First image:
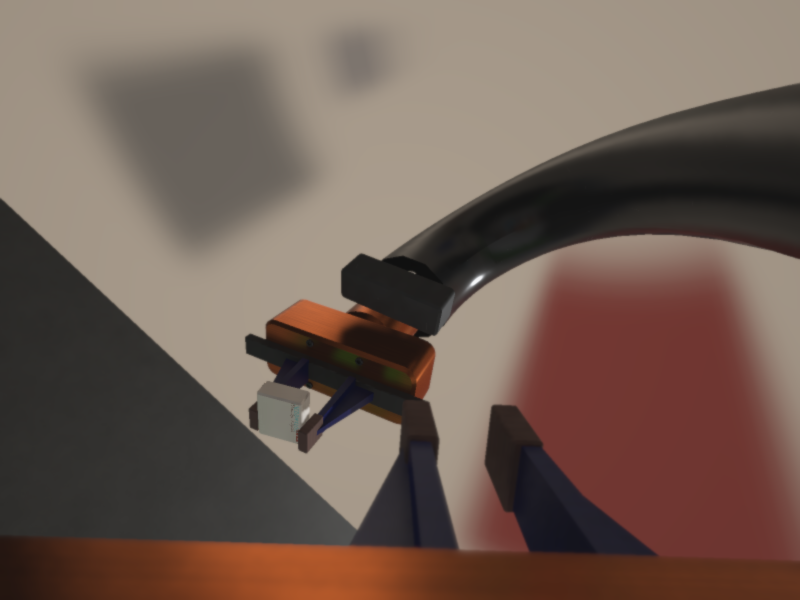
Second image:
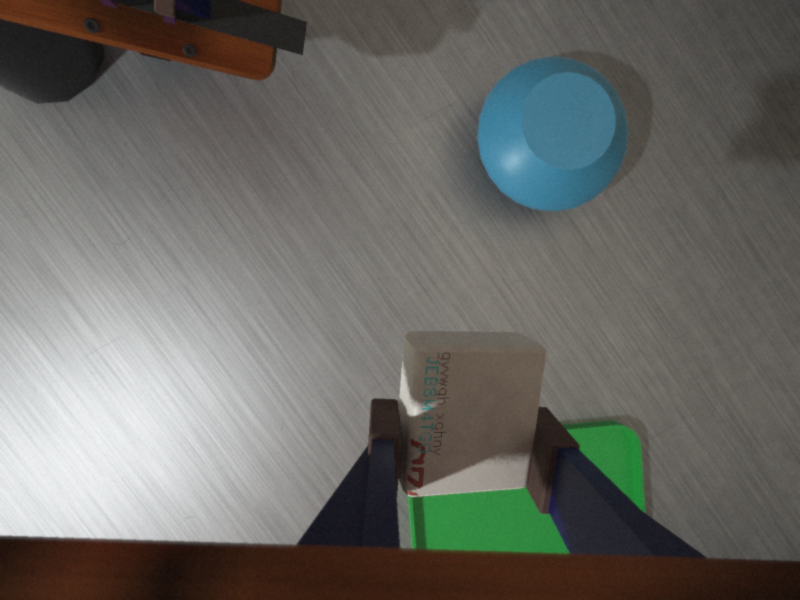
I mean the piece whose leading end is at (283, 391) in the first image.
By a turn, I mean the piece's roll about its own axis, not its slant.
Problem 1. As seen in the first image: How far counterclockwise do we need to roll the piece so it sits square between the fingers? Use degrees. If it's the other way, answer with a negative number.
-10
